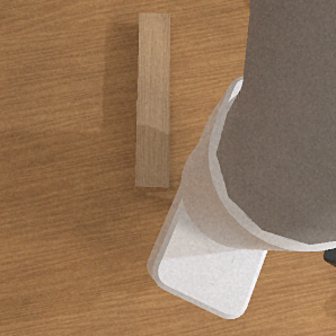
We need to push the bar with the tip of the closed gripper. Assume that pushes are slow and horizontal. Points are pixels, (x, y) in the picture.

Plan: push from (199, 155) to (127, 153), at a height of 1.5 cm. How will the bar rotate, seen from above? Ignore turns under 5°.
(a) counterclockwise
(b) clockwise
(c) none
b
